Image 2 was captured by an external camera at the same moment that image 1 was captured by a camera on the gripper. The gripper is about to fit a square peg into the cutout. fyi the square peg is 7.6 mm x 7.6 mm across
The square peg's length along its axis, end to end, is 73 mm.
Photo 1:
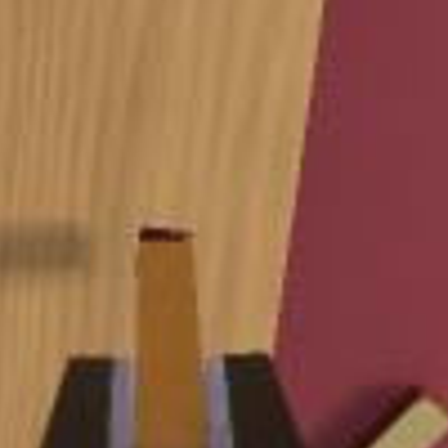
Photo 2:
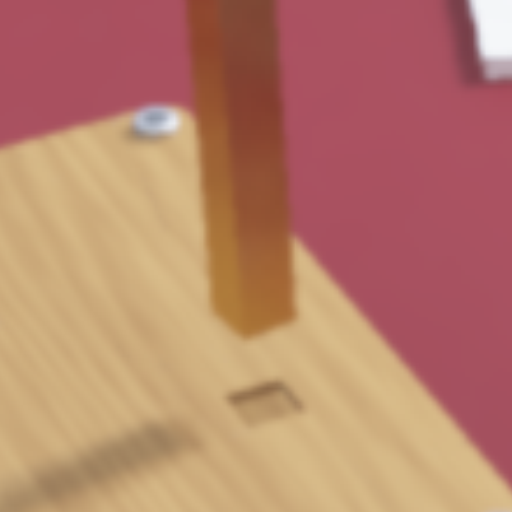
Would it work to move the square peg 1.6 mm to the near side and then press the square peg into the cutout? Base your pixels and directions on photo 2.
Not yet. Turn the square peg 8 deg clockwise, as seen from its back end. Then make that move, and push it straight in.
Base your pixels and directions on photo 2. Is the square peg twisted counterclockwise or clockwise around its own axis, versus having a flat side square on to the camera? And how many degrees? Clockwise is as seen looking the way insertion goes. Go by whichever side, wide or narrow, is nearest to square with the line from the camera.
Can't tell exactly from this view: somewhere between 8 deg counterclockwise and 39 deg counterclockwise. I'd look again from closer, or from another side.
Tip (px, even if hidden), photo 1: [166, 265]
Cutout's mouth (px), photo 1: [163, 253]
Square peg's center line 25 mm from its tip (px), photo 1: [167, 324]
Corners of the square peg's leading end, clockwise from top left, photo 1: [143, 244], [188, 243], [189, 286], [144, 287]
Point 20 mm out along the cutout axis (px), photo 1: [164, 295]
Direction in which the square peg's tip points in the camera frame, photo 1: [0.04, -0.33, 0.94]
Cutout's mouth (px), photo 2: [264, 403]
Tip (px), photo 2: [254, 319]
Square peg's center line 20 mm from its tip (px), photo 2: [244, 179]
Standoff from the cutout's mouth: 11.4 mm
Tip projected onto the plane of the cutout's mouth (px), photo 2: [260, 395]
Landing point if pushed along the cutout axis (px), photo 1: [165, 243]
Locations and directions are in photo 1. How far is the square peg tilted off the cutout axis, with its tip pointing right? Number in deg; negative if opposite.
0
